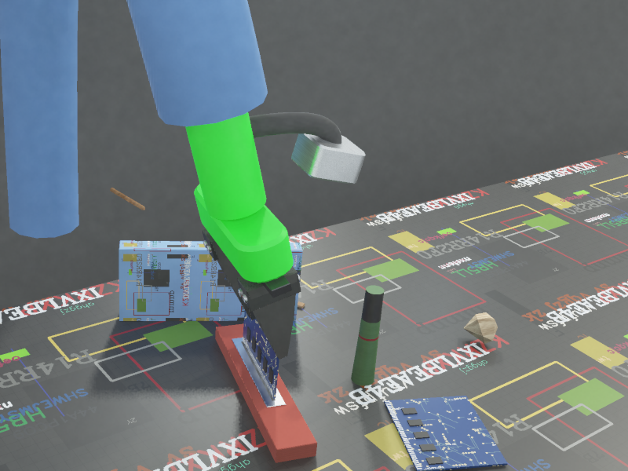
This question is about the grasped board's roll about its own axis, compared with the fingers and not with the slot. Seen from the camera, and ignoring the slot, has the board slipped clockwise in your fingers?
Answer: Yes
